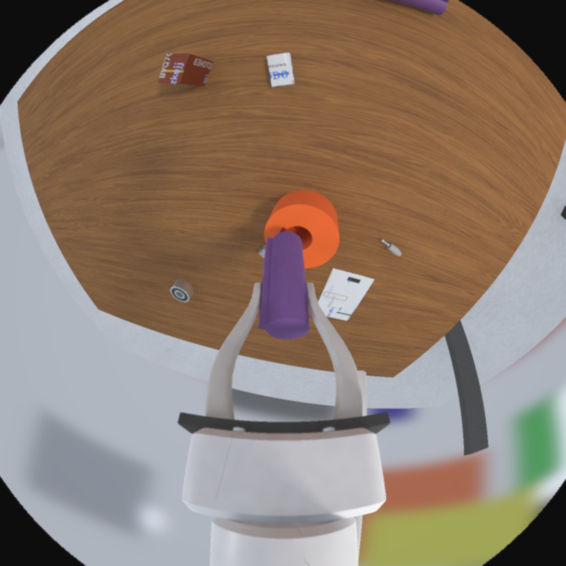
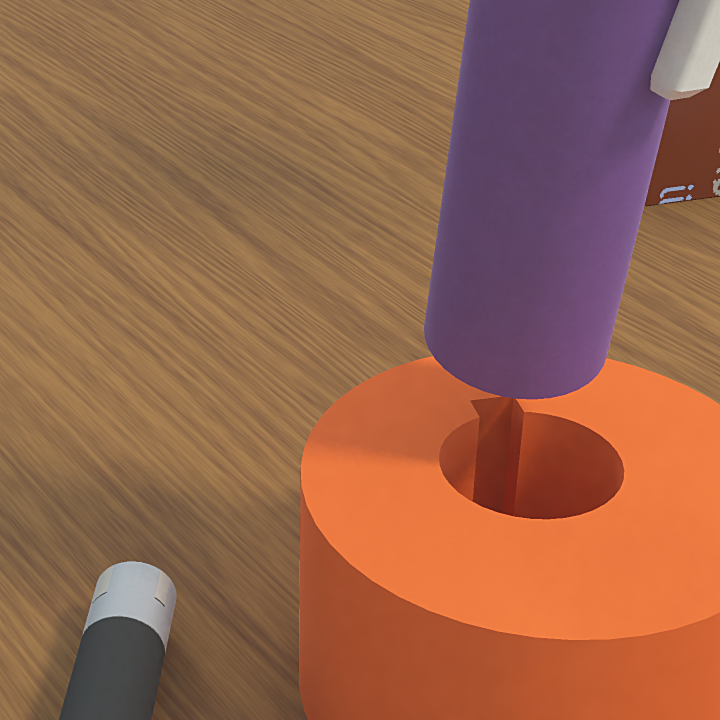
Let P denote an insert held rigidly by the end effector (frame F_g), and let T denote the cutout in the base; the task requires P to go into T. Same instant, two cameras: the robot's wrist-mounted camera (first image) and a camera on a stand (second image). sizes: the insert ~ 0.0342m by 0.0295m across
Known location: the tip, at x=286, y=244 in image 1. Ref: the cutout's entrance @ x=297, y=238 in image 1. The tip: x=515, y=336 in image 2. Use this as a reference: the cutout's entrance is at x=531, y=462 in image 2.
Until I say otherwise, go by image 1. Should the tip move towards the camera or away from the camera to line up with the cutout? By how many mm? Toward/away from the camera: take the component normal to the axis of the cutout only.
Away, 2 mm
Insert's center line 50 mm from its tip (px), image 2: x=568, y=61
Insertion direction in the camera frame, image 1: [0.16, -0.72, 0.68]
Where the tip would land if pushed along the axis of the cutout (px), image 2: x=506, y=429
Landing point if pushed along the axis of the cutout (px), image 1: x=289, y=234
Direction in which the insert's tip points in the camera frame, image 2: [-0.08, 0.75, 0.66]
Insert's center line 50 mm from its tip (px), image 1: x=287, y=283
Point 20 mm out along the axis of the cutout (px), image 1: x=295, y=249
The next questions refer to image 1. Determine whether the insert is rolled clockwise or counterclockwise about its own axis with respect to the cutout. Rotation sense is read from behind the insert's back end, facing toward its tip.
Counterclockwise
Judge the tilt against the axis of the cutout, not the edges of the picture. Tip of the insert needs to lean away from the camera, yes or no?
Yes
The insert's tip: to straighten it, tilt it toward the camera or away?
Away, by 3°.
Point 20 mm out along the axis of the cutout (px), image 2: x=542, y=356
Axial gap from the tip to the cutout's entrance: 18 mm
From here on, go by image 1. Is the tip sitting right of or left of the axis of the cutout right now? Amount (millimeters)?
Left, 10 mm
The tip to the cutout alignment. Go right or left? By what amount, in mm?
Right, 10 mm
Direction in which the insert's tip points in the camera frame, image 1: [0.00, -0.77, 0.63]
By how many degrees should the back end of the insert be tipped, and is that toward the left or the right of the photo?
10°, toward the left.
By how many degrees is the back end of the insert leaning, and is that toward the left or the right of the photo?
10°, toward the right.
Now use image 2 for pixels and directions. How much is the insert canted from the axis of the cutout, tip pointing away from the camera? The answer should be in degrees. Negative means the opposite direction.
9
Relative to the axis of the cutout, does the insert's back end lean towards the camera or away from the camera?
Towards
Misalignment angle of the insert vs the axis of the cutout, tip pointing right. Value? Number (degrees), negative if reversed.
-4
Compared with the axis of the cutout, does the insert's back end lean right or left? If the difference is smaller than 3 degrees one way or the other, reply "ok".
Right
